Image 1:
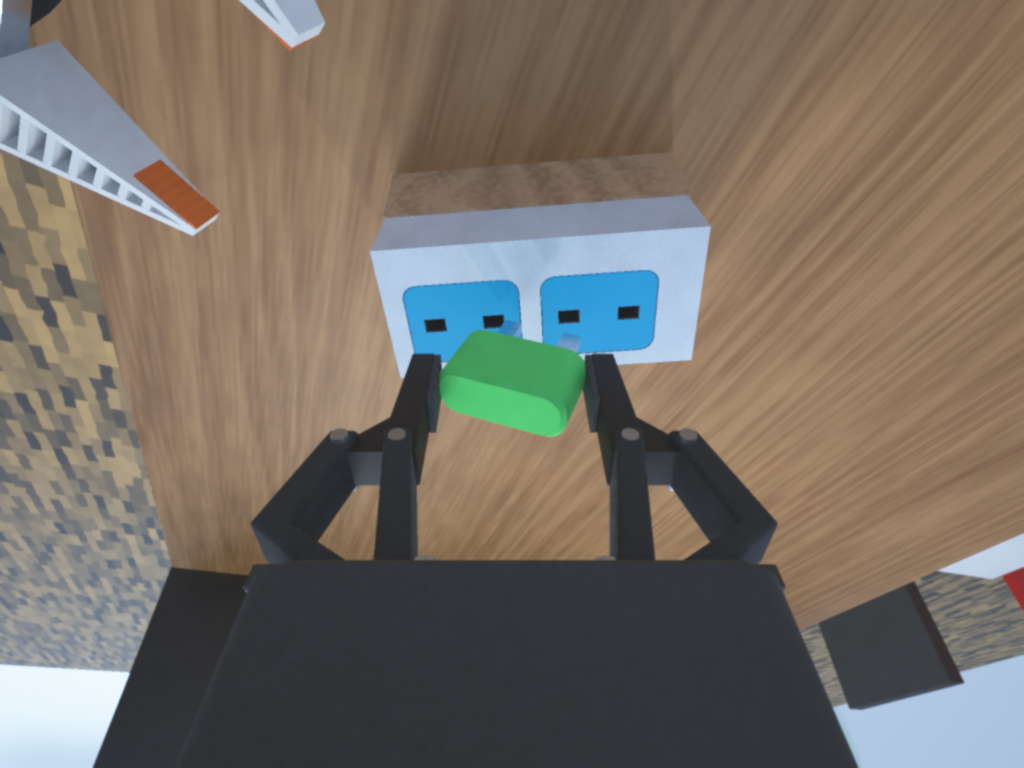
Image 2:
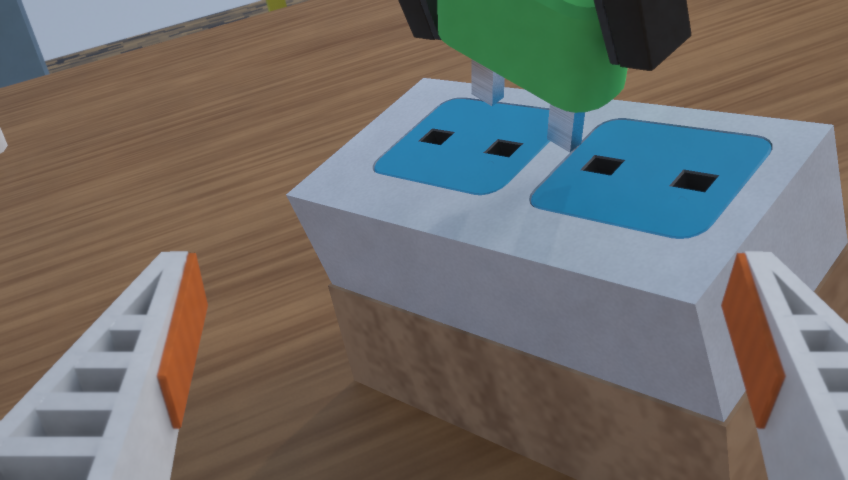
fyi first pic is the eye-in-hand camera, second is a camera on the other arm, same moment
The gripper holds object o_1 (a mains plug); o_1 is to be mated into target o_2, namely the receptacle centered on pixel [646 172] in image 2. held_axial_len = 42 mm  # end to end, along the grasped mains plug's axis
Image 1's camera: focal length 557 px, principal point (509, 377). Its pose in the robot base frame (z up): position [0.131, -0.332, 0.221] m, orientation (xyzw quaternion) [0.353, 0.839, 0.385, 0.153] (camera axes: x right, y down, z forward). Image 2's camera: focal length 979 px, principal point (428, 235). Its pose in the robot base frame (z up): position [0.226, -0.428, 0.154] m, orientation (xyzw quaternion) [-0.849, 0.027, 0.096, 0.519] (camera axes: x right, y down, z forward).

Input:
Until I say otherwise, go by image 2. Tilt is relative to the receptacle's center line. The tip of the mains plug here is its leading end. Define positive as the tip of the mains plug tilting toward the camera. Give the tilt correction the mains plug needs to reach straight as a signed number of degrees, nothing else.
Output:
14

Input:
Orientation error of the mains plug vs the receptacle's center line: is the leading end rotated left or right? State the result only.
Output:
left

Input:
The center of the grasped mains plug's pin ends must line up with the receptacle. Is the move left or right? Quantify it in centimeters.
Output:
2.14 cm right

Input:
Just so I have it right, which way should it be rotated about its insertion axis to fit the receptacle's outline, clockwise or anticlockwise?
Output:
Anticlockwise

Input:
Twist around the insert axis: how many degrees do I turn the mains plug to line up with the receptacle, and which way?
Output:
4°, counterclockwise

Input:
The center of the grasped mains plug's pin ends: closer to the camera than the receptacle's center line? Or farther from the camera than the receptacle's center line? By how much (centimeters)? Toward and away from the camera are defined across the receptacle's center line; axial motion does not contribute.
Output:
1.95 cm farther
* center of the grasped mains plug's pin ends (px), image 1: (543, 331)
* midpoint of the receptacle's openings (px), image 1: (464, 323)
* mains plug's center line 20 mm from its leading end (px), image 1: (523, 364)
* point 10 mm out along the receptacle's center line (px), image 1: (462, 338)
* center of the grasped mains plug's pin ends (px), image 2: (524, 119)
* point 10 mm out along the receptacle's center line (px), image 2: (636, 132)
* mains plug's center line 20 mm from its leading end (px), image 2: (529, 47)
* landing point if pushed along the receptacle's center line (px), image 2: (536, 154)
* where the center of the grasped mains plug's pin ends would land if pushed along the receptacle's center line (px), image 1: (541, 317)
